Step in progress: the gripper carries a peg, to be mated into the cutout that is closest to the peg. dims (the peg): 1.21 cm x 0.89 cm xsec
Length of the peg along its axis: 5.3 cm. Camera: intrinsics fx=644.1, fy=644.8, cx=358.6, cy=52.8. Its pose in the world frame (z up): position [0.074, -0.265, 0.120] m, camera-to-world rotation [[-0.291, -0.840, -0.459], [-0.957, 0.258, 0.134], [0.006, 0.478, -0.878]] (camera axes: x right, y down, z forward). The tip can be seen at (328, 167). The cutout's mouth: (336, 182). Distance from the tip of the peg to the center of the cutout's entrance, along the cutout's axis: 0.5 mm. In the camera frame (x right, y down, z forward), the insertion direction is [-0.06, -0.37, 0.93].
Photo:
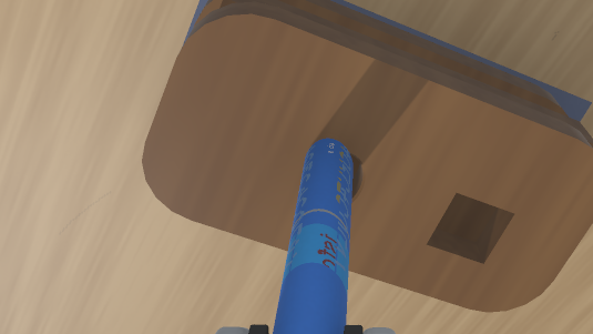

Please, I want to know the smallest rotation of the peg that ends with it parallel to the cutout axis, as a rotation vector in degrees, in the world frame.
[4, -3, -1]

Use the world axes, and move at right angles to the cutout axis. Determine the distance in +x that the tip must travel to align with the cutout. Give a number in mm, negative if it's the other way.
-3.9

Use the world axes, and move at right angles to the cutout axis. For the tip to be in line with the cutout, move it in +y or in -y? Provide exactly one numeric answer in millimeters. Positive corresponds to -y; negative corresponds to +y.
0.2

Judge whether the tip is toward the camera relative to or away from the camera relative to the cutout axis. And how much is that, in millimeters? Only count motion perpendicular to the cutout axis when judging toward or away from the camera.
Toward, 3.7 mm

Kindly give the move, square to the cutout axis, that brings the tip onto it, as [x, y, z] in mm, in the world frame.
[-3.9, -0.2, 0.4]

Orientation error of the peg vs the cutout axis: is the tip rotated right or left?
Right

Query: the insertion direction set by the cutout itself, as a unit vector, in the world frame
[-0.10, 0.08, -0.99]

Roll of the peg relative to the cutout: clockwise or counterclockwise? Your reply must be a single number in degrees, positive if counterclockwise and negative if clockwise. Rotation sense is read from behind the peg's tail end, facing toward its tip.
24.5

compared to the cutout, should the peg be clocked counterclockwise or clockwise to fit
clockwise

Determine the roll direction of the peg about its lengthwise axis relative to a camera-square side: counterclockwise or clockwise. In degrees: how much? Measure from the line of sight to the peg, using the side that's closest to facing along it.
Counterclockwise, 7.1°

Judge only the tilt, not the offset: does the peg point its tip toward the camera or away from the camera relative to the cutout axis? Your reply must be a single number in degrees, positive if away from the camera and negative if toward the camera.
1.4
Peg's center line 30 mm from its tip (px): (315, 279)
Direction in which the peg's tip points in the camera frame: [0.01, -0.35, 0.94]
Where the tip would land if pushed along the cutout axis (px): (328, 165)
